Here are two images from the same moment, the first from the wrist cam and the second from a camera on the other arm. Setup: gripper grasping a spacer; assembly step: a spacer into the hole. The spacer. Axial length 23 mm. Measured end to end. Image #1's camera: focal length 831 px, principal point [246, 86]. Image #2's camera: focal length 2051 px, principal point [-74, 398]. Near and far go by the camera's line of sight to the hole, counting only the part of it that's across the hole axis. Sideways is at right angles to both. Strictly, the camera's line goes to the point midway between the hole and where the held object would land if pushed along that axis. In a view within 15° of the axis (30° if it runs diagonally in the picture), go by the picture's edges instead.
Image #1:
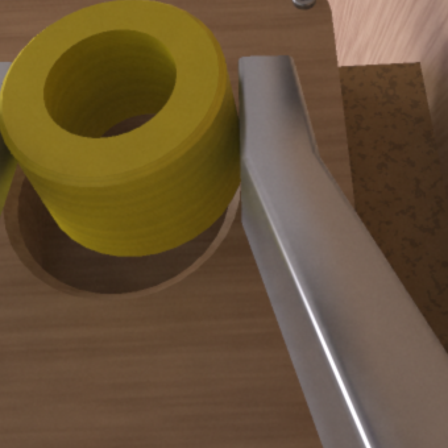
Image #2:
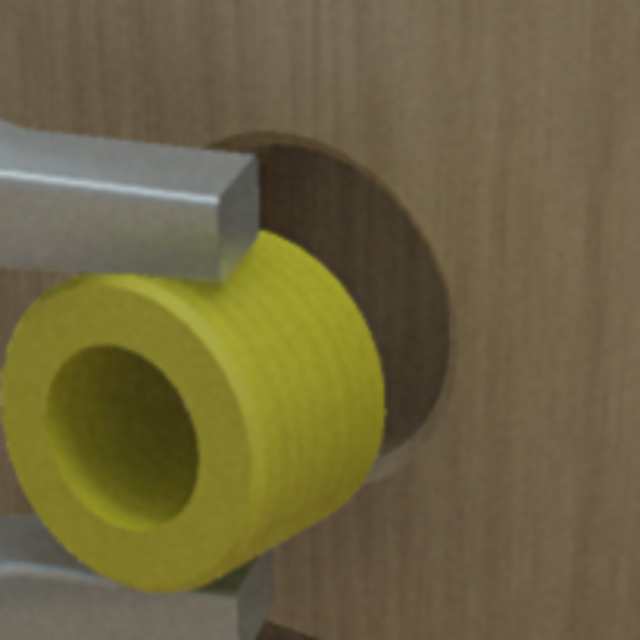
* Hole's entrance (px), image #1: [122, 187]
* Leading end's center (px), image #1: [143, 162]
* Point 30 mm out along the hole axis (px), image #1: [88, 88]
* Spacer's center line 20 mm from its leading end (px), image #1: [115, 93]
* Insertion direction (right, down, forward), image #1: [0.05, 0.60, 0.80]
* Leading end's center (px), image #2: [247, 379]
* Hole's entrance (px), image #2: [289, 314]
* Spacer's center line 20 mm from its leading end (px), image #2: [139, 429]
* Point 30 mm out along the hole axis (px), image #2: [126, 403]
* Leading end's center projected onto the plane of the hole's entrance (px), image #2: [289, 355]
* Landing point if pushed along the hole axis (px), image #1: [150, 186]

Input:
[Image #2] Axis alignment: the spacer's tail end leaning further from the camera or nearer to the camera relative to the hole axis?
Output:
Nearer

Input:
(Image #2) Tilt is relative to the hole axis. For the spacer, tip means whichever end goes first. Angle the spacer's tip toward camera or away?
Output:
toward

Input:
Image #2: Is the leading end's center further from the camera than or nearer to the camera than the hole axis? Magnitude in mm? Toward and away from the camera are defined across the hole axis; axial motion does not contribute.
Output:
Further, 3.1 mm

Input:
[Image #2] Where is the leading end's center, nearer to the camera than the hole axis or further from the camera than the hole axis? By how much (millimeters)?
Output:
Further, 3.1 mm

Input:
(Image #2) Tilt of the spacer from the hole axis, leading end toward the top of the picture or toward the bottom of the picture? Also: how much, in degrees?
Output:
Down, 3°

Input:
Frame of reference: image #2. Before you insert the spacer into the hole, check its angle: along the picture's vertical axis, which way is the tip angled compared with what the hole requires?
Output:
Down

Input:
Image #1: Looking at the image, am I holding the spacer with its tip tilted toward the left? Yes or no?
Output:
No

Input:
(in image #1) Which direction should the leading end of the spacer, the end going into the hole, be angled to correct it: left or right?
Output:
left
